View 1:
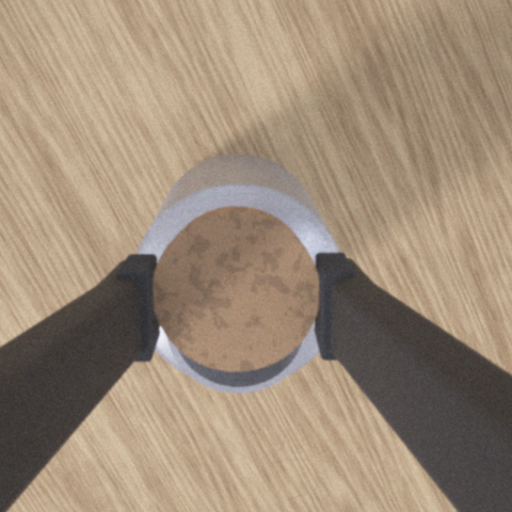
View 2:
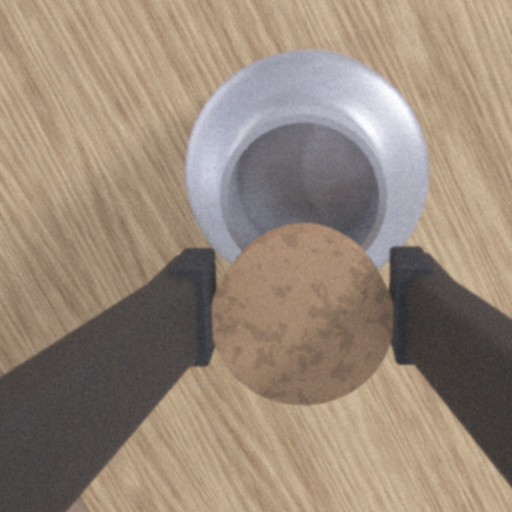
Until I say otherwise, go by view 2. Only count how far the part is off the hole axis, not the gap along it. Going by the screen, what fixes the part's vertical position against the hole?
Bring it higher

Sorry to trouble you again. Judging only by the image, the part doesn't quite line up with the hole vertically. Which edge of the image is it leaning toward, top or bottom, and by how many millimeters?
Bottom, 18 mm
